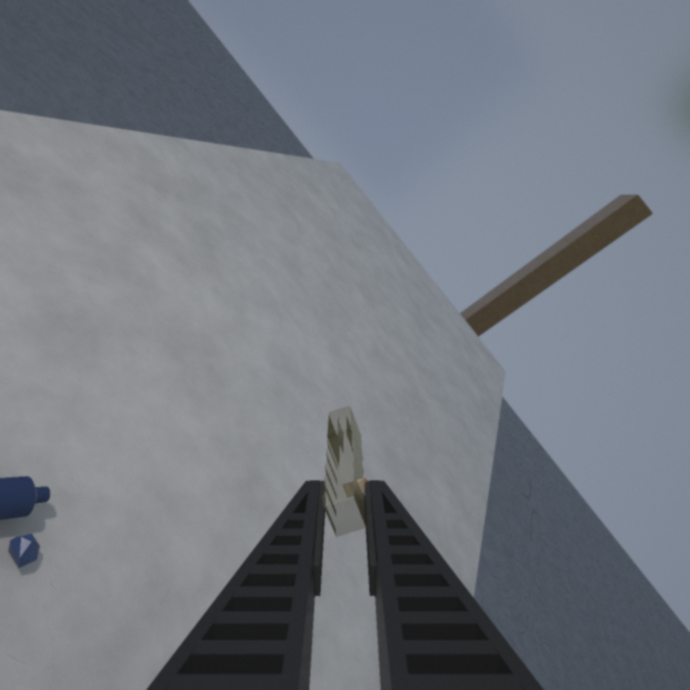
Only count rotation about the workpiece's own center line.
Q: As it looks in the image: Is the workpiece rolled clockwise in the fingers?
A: no
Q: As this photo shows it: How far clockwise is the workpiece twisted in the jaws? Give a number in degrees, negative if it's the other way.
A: -19
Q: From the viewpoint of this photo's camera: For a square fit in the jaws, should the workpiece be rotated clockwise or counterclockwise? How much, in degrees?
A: clockwise, 19 degrees
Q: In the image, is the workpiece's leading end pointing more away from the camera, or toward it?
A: away
